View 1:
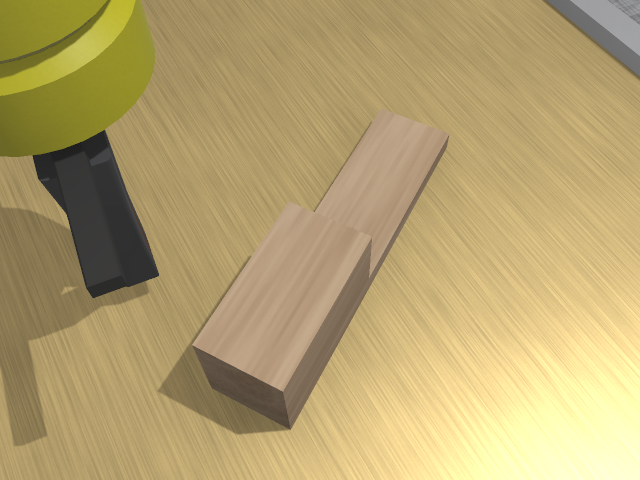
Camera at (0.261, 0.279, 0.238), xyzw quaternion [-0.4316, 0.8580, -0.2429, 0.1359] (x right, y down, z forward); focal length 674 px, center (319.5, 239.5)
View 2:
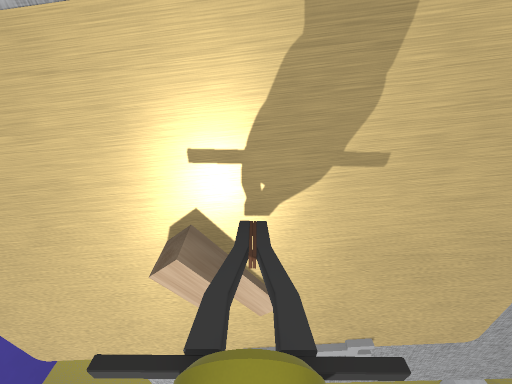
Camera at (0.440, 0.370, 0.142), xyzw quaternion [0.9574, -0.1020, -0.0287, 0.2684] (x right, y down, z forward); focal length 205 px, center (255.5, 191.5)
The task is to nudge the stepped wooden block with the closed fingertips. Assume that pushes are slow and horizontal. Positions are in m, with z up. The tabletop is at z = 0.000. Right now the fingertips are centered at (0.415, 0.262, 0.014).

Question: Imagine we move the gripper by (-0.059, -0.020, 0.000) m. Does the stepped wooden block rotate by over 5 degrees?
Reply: Yes.

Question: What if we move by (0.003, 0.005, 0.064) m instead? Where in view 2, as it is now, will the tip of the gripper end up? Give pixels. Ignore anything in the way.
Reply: (255, 298)

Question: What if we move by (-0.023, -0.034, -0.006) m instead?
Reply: (236, 253)
